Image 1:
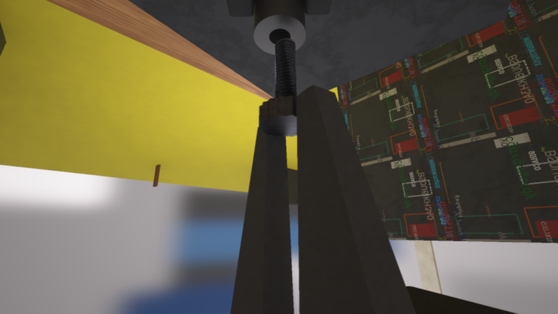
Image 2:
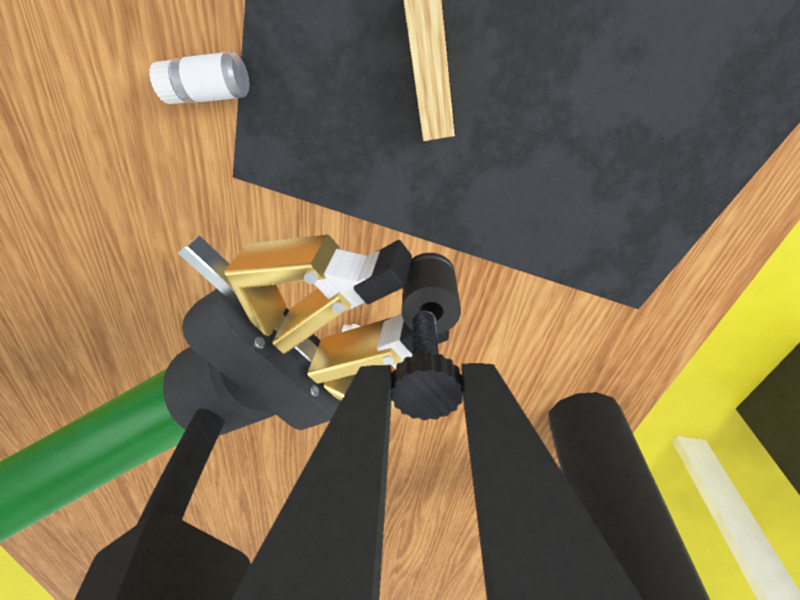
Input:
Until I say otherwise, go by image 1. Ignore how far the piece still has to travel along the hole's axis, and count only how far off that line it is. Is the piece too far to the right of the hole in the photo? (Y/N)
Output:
Y

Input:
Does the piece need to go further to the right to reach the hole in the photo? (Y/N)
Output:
N

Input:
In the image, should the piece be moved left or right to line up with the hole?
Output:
Left

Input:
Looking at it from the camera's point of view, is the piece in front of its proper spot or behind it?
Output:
front
